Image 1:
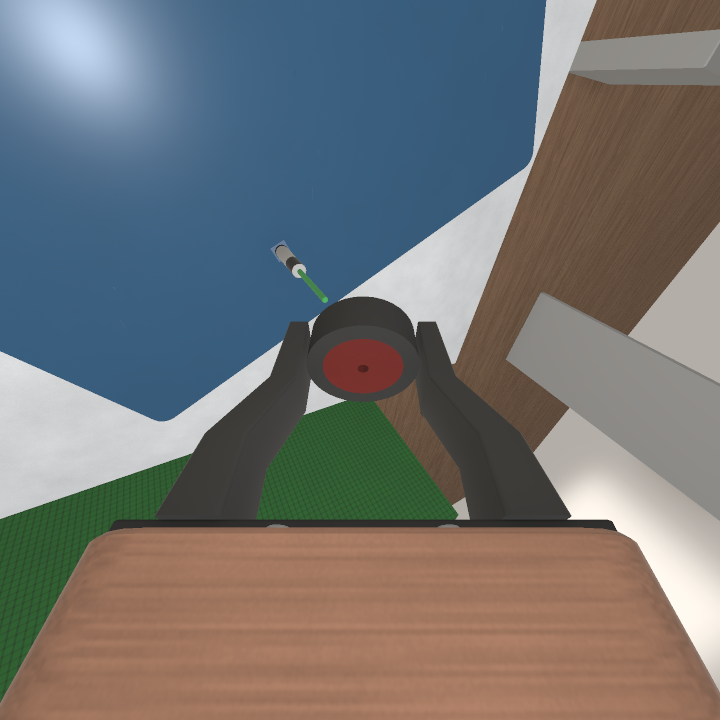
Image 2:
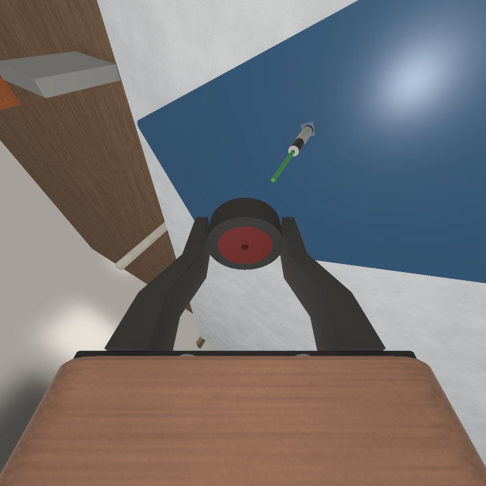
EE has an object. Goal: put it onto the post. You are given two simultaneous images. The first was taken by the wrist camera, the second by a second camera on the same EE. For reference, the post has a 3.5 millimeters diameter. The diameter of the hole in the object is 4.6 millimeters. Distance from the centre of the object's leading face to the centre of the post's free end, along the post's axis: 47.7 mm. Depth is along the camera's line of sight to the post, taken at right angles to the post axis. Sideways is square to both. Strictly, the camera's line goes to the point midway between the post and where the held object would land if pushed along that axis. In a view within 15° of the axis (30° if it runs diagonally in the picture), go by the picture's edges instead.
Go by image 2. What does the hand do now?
Tilt the object's back end 22° left and 19° away from the camera, pivoting on its leading end. Shift the object 2.4 mm left and 3.2 mm toward the camera. Then push it straight on.
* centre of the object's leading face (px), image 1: [363, 338]
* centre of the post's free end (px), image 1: [325, 300]
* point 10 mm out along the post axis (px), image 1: [332, 308]
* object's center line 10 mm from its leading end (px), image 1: [363, 354]
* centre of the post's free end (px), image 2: [272, 180]
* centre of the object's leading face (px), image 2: [245, 226]
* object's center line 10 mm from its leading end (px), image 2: [245, 237]
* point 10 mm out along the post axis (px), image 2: [267, 188]
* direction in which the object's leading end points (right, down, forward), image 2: [0.00, -0.72, 0.70]
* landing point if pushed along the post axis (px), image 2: [273, 185]
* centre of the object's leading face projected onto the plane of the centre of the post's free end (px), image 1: [323, 294]

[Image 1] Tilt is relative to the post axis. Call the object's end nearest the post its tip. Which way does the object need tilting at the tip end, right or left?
Left

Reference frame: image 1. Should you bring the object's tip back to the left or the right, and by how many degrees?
The left, 27°
